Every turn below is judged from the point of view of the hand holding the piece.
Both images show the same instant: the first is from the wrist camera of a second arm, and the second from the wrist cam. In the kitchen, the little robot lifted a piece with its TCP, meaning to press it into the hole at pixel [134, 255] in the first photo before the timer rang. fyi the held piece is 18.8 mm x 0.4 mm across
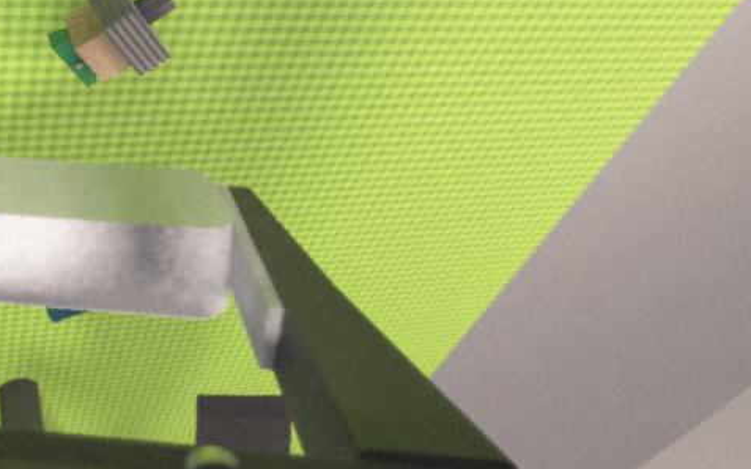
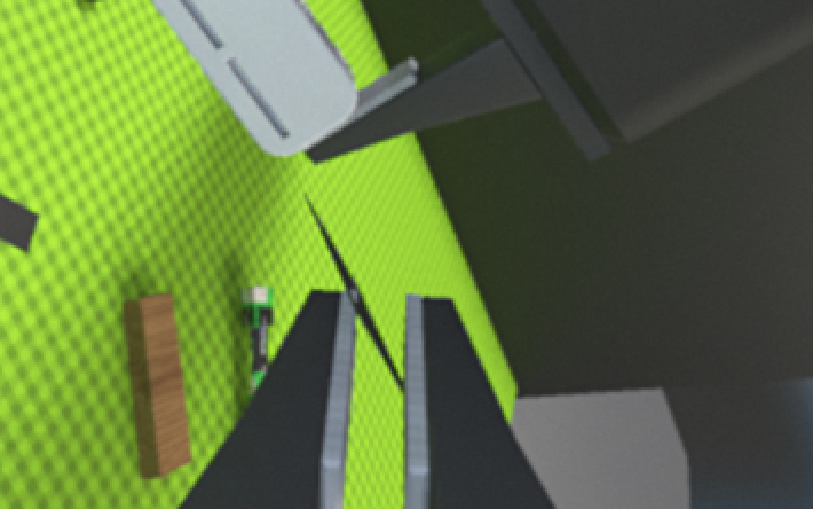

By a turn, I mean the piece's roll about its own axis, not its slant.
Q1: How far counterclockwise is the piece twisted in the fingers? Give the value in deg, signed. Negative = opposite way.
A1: 30
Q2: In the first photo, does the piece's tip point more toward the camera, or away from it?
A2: toward
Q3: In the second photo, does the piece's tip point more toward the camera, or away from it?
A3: away
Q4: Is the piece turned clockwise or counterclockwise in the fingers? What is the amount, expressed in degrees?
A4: 30° counterclockwise
